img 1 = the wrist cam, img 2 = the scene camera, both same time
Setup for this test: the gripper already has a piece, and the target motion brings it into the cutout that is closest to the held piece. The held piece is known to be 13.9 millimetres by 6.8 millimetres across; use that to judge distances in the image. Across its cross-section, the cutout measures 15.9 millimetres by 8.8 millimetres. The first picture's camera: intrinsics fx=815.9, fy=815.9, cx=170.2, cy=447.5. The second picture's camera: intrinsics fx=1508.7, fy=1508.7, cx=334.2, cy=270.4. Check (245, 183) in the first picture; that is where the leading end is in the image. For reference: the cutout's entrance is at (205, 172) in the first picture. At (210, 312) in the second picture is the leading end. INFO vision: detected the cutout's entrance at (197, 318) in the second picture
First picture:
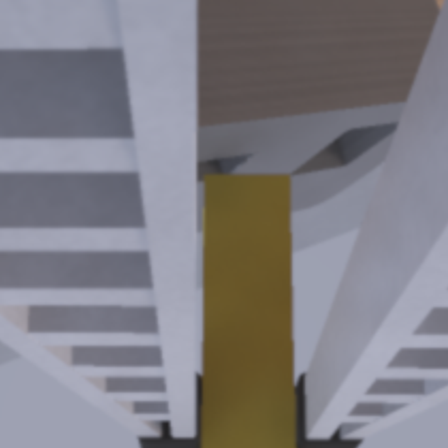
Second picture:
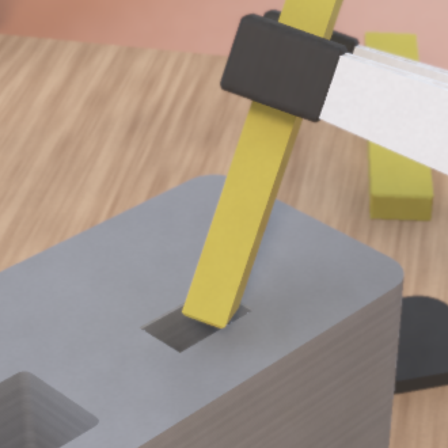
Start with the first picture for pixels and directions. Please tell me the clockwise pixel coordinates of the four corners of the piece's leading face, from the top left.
(206, 173), (287, 173), (283, 192), (206, 192)

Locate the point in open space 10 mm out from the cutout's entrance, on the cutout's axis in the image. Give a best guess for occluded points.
(227, 227)

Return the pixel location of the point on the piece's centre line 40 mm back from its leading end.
(247, 417)

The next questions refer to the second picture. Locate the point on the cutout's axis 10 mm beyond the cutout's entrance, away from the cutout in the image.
(197, 266)

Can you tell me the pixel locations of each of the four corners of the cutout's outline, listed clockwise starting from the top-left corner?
(141, 327), (213, 287), (251, 309), (180, 351)

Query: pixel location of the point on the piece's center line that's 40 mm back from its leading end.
(293, 65)

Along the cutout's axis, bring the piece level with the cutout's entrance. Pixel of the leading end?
(210, 339)

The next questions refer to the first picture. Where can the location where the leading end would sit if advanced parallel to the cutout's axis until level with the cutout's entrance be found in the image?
(234, 154)

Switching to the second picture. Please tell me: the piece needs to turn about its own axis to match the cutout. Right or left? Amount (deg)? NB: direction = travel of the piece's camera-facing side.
Left, 32.1°

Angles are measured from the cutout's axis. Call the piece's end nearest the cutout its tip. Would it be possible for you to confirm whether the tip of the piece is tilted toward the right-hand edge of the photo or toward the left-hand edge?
It is tilted toward the left-hand edge.

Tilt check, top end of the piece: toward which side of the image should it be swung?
Left

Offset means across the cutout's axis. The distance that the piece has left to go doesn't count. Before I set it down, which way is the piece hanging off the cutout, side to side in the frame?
Right

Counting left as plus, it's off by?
-2 mm

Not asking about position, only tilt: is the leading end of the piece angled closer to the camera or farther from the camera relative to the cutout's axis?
Closer

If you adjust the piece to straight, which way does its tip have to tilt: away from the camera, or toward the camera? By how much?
Away from the camera, 19.2 degrees

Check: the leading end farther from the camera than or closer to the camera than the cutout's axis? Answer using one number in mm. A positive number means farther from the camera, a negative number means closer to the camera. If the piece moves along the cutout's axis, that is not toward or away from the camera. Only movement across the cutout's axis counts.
-6

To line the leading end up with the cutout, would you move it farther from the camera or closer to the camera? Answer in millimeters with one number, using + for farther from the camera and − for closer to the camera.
+6

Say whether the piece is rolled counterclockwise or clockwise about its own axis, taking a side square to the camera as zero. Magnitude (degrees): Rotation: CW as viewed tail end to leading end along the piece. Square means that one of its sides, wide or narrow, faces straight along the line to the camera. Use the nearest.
Clockwise, 5.2°

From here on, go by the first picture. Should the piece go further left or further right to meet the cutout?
left
